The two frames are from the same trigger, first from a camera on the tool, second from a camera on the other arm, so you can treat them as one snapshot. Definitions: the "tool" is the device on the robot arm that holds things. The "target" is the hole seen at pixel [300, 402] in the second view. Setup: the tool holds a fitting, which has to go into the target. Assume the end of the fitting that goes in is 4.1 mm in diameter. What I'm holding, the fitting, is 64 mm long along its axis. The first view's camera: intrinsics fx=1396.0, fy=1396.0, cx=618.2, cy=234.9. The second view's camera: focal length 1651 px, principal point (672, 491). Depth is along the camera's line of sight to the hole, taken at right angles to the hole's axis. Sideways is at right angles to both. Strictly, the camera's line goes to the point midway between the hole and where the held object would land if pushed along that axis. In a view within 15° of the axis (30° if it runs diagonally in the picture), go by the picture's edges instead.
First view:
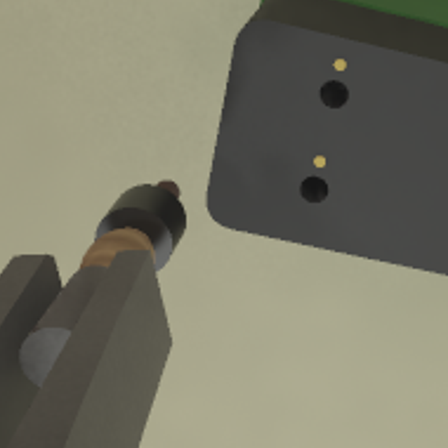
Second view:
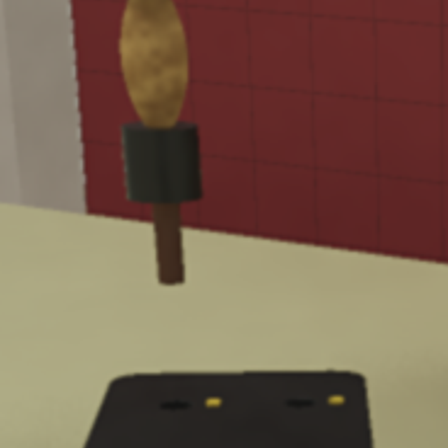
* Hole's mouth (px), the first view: (334, 94)

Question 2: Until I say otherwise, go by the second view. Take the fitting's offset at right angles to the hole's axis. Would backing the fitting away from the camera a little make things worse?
Yes

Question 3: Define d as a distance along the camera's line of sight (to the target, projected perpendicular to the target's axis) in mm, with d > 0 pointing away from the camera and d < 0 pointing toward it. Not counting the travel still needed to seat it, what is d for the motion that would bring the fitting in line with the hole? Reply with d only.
-23.3
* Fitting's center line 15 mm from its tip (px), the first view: (147, 222)
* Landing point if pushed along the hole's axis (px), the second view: (176, 364)
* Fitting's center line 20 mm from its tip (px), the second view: (161, 152)
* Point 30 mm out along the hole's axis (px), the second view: (292, 199)
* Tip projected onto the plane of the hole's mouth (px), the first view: (183, 168)
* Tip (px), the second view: (171, 282)
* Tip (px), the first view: (167, 191)
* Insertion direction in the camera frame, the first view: [-0.10, -0.33, 0.94]
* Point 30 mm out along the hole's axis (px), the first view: (315, 141)

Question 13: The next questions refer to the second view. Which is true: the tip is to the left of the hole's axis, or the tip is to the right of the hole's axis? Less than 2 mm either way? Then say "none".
Left
